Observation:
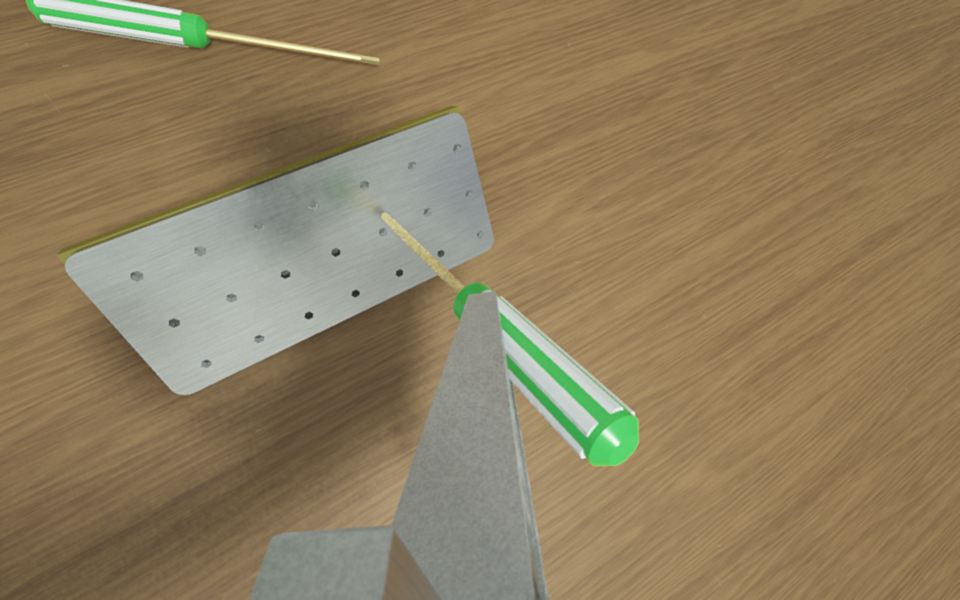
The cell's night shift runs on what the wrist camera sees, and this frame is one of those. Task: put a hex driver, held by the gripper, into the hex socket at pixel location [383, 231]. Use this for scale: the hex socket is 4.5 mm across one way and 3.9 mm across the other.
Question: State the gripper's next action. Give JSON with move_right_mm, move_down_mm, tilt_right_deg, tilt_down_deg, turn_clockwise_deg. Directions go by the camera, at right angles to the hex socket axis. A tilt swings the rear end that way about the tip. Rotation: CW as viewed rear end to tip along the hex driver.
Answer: {"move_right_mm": -0.2, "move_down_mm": 9.3, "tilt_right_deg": -2, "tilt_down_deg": -5, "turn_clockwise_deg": 0}
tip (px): [384, 215]
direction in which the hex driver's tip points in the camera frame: [-0.49, -0.48, 0.73]
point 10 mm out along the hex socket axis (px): [389, 237]
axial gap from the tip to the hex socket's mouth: 5 mm
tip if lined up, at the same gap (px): [386, 234]
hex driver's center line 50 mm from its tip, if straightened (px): [423, 247]
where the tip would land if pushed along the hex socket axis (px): [381, 213]
